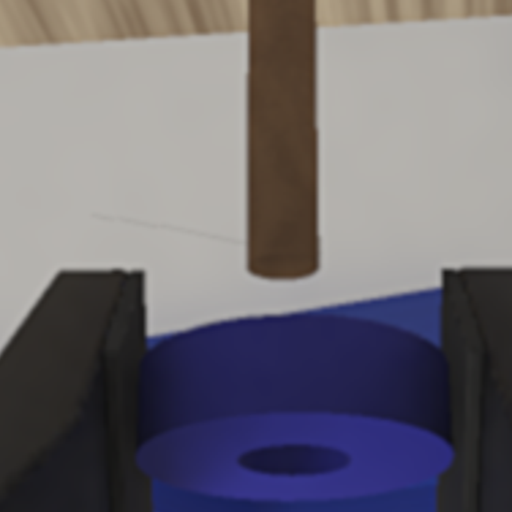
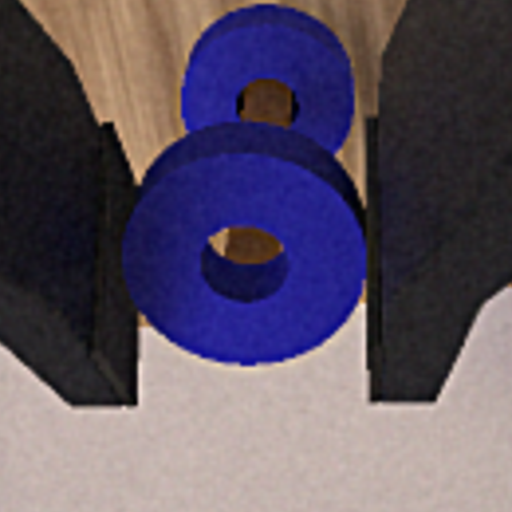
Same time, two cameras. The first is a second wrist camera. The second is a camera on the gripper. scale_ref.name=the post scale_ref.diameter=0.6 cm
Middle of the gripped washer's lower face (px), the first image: (293, 367)
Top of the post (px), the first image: (282, 267)
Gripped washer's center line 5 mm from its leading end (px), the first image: (294, 433)
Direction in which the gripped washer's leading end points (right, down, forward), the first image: [-0.01, -0.92, 0.40]
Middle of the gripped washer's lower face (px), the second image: (248, 227)
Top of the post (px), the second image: (252, 256)
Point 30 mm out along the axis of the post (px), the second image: (235, 434)
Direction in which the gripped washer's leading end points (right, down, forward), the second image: [0.02, -0.56, 0.83]
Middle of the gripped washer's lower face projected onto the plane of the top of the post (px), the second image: (254, 168)
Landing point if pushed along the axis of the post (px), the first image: (292, 216)

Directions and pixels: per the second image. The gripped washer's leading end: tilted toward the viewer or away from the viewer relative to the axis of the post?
Away

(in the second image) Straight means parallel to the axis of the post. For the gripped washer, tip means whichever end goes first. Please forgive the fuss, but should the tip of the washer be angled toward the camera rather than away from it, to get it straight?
Yes

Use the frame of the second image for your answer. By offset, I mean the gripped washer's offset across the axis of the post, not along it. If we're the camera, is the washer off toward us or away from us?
toward us

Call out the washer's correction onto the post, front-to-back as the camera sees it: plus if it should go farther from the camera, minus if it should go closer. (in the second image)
+10.7 mm

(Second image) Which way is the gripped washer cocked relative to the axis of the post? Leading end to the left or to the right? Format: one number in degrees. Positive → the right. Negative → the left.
0
